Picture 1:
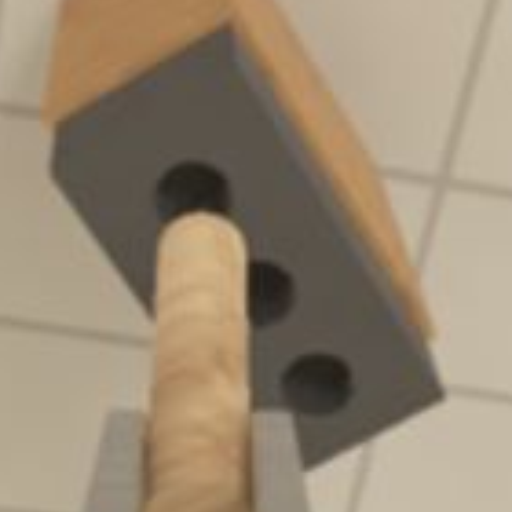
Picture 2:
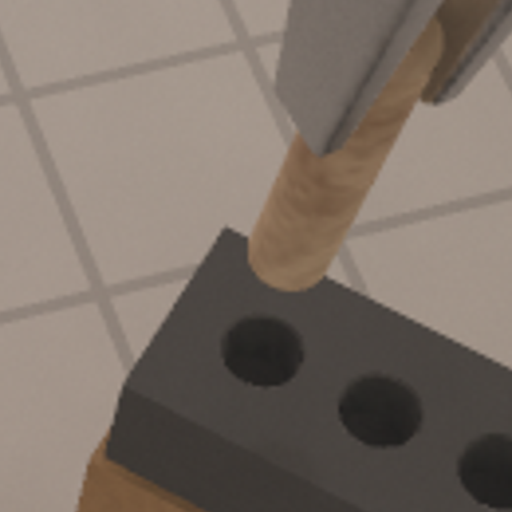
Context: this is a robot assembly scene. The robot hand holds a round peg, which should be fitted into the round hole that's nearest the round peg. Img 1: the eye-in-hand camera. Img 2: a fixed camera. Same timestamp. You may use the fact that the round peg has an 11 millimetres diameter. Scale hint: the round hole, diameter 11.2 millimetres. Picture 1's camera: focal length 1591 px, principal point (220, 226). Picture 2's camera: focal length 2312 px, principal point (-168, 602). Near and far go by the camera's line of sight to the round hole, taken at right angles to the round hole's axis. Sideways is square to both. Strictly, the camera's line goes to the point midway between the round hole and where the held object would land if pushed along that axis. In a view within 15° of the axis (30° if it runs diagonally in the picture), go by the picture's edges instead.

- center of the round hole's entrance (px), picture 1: (192, 199)
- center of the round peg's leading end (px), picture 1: (201, 251)
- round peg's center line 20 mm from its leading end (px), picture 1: (200, 340)
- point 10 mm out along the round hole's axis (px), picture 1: (195, 228)
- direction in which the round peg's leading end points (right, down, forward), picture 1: [0.00, -0.52, 0.86]
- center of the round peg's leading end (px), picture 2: (289, 252)
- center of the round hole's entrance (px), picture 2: (263, 350)
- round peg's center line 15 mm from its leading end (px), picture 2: (315, 197)
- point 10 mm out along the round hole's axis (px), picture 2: (277, 311)
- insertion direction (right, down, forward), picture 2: [-0.02, 0.43, 0.90]
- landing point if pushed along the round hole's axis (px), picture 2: (258, 338)
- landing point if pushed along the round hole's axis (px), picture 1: (196, 187)

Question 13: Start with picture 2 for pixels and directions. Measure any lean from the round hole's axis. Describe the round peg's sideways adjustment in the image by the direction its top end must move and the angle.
Left, 3°

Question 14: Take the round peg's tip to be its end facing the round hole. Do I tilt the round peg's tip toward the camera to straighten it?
Yes.

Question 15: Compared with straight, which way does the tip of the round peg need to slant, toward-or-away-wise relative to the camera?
Toward the camera

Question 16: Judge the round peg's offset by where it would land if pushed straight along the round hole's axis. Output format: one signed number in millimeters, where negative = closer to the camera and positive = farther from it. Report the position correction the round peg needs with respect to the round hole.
-1.6

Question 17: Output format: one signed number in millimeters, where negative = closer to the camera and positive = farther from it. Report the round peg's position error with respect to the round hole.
1.6
